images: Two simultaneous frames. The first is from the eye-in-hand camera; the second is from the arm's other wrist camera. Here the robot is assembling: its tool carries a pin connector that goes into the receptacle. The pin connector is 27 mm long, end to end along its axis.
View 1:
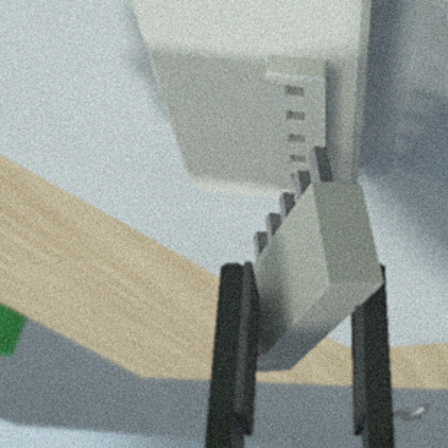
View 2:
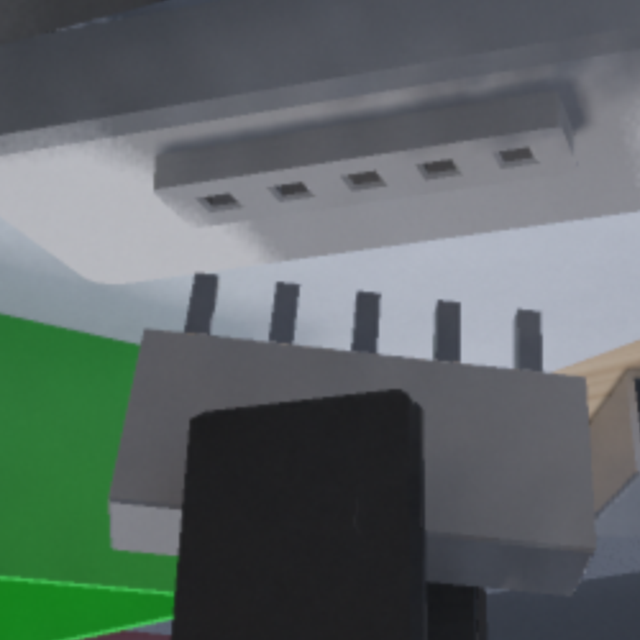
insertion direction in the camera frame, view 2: [-0.03, -0.88, 0.47]
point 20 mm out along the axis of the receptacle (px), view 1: (281, 230)
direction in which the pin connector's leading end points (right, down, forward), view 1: [-0.16, -0.80, 0.58]
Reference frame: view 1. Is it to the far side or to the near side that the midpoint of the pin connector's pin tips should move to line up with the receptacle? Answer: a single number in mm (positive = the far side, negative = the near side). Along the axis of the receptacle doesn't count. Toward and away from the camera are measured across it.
0.1
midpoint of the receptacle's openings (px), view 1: (297, 139)
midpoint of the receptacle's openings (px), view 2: (364, 181)
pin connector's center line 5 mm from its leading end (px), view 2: (364, 341)
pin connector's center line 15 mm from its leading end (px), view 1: (297, 269)
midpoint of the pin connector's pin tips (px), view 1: (286, 195)
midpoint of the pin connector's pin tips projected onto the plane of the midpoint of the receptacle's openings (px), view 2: (364, 181)
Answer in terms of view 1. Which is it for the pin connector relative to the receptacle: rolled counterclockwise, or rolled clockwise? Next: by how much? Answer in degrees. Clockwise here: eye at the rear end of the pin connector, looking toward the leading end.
23° clockwise
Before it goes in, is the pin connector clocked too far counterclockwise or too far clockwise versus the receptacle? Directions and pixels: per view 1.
clockwise
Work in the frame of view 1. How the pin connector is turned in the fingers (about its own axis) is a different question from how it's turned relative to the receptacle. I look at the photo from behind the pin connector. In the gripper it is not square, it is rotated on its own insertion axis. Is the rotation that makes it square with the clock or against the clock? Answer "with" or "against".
against
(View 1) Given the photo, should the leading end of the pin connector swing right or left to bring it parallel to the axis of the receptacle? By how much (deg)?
17° right
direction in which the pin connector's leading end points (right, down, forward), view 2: [0.05, -0.71, 0.70]
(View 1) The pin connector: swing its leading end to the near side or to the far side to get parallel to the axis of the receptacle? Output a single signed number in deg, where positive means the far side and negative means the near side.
-2
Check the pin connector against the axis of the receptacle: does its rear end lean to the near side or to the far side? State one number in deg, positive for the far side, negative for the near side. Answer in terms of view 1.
-2
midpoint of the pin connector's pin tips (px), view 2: (367, 298)
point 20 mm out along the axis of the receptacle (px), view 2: (370, 369)
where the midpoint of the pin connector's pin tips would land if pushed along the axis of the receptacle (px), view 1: (296, 139)
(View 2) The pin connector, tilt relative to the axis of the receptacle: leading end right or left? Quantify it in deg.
5° right
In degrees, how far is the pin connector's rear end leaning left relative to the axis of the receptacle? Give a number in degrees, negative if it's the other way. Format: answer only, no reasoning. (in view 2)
5
